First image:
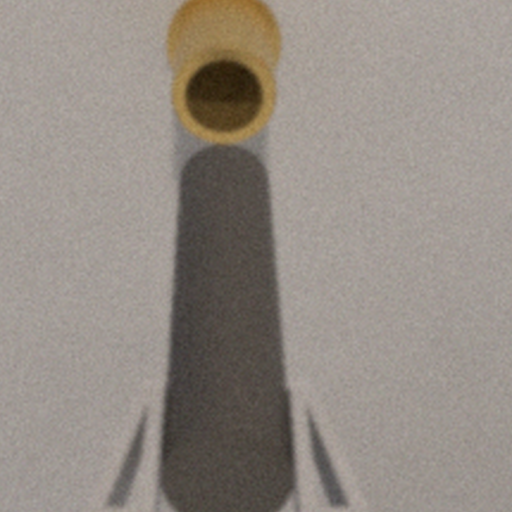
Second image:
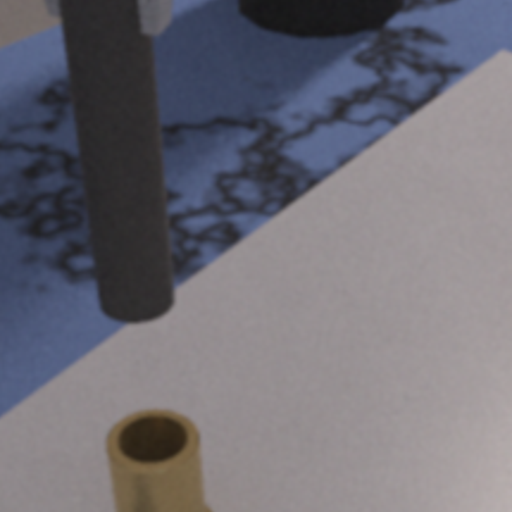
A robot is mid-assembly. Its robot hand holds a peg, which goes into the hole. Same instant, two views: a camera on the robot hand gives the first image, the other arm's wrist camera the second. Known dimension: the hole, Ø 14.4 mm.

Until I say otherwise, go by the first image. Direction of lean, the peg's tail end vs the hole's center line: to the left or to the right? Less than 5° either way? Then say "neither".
neither
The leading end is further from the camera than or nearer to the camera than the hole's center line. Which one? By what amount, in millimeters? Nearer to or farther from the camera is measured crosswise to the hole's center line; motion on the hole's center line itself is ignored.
0 mm
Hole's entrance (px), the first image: (224, 96)
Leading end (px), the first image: (224, 184)
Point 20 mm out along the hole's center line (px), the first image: (224, 144)
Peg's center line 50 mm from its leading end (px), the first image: (226, 380)
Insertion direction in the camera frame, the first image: [0.00, -0.54, 0.84]
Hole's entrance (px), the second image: (152, 438)
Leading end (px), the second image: (137, 300)
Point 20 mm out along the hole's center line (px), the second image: (143, 362)
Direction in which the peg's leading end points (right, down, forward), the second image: [0.03, 0.71, 0.70]
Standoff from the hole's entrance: 35 mm
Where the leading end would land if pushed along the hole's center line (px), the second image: (152, 438)
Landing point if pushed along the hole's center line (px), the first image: (223, 96)
